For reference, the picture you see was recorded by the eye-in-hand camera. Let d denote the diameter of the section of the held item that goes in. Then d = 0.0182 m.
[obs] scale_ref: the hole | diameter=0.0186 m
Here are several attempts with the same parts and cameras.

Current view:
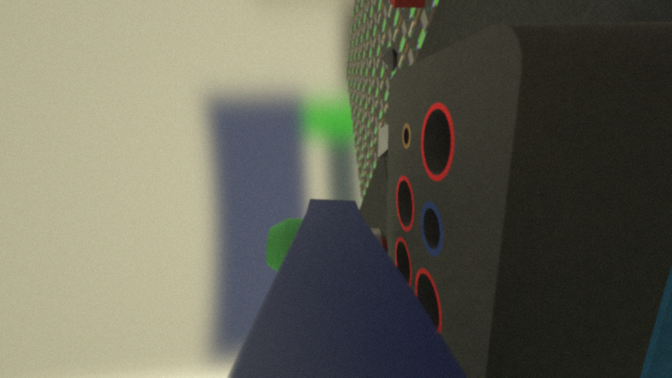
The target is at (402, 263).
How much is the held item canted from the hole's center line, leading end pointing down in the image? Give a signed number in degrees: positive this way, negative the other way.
6

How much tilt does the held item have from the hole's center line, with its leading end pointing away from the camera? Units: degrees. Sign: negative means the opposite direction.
-1

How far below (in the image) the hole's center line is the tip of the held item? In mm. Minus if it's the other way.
-6

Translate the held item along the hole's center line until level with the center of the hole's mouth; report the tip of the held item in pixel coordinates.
(399, 249)

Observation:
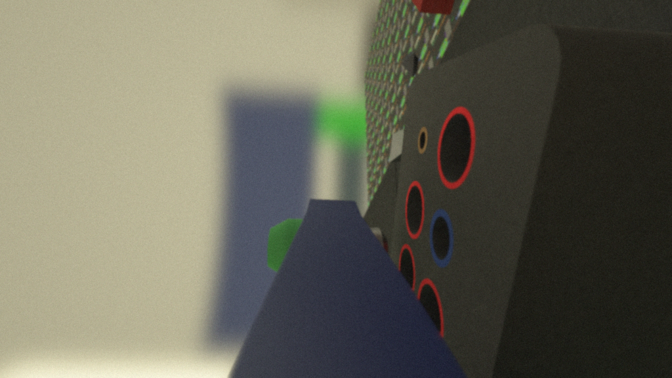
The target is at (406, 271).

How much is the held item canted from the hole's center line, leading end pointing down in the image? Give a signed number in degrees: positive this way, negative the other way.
-1

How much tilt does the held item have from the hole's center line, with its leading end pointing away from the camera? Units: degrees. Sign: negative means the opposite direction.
3

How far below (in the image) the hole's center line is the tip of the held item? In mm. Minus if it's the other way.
-9

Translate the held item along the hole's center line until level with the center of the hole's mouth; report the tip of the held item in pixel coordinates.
(400, 250)

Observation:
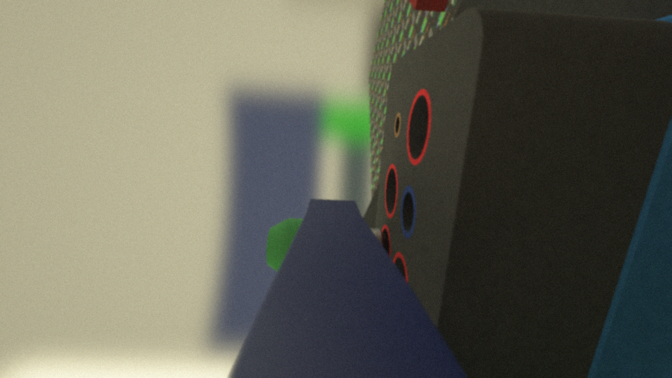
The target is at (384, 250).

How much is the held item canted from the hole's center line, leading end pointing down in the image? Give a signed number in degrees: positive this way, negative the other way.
0

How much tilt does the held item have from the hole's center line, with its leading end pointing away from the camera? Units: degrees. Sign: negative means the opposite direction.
0

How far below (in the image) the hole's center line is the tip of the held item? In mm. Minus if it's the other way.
0

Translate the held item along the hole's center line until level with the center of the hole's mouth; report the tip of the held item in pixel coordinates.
(384, 250)

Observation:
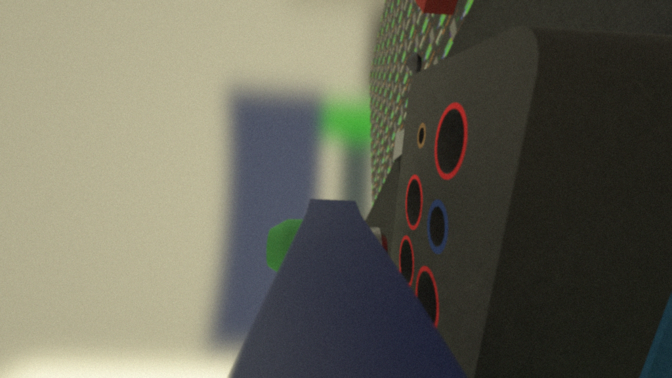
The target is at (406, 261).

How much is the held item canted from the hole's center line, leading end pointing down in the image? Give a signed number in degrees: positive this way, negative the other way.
-1

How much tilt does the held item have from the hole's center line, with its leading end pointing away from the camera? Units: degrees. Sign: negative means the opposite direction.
0

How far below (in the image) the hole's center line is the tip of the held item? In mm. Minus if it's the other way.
-5

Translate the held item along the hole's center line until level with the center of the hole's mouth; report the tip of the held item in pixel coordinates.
(405, 250)

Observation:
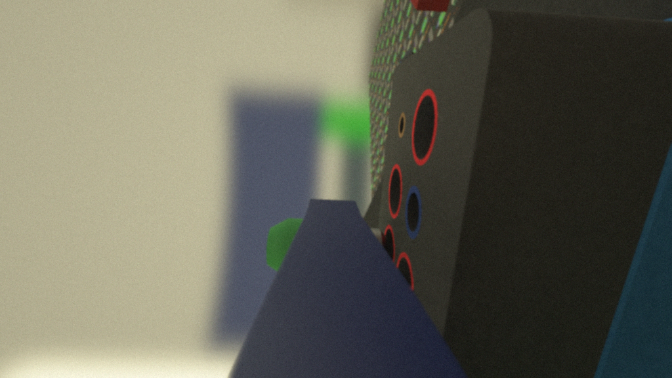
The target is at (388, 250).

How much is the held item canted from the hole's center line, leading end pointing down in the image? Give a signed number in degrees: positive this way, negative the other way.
0

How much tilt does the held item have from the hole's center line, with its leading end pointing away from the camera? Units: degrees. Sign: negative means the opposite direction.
0

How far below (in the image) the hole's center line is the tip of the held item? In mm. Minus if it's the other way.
0

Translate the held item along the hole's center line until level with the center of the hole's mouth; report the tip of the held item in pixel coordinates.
(388, 250)
